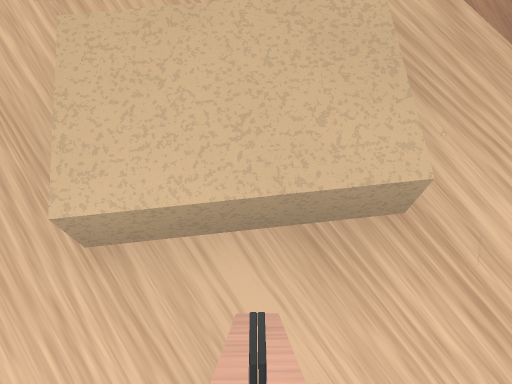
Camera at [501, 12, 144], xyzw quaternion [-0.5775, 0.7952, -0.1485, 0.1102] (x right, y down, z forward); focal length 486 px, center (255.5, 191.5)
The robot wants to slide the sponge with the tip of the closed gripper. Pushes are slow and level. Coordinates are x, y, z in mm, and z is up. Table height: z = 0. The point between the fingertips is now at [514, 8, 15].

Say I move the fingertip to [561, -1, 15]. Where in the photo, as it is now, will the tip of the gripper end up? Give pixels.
[238, 154]

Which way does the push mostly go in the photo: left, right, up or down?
up

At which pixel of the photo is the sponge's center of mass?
[234, 116]

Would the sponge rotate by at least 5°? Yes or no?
No
